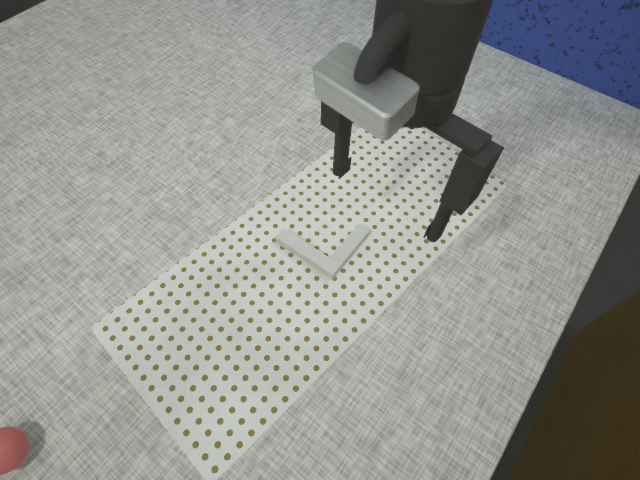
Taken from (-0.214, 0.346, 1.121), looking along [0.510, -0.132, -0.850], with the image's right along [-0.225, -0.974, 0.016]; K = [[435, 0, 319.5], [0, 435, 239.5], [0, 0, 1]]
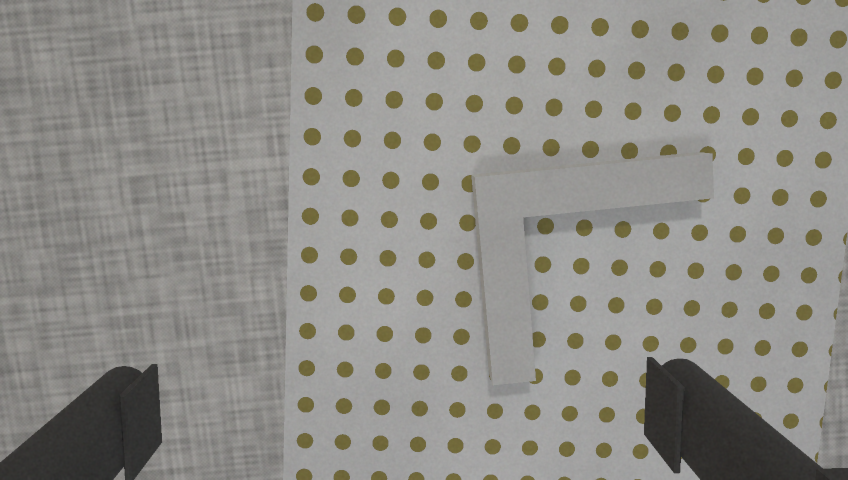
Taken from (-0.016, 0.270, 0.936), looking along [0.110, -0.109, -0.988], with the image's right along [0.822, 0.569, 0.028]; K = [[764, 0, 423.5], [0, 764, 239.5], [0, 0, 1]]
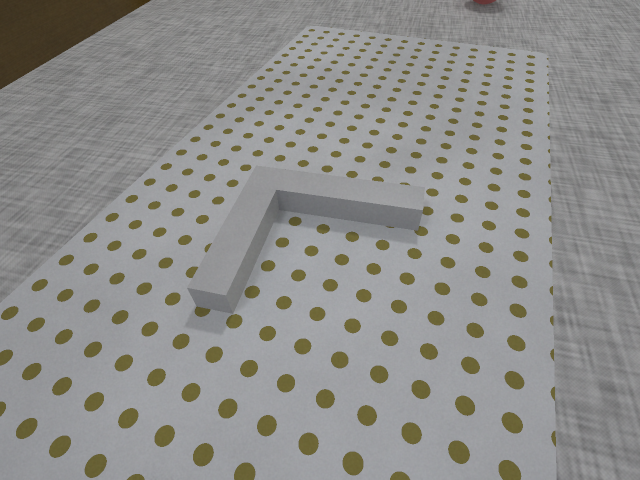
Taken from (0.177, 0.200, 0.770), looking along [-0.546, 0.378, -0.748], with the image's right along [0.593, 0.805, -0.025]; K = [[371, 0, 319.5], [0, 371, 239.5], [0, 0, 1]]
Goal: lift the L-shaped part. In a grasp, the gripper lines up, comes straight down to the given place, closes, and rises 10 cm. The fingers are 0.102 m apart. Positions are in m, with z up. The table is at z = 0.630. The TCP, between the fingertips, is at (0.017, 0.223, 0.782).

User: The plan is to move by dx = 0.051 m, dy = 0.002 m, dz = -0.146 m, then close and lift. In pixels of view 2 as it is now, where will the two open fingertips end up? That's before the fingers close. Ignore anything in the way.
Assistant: (383, 334) and (633, 331)

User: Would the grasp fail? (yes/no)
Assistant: no

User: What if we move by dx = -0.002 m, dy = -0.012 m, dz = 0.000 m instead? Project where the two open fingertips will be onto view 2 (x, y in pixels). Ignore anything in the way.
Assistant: (122, 444) and (604, 436)

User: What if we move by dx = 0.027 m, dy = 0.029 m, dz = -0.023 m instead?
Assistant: (354, 330) and (776, 325)
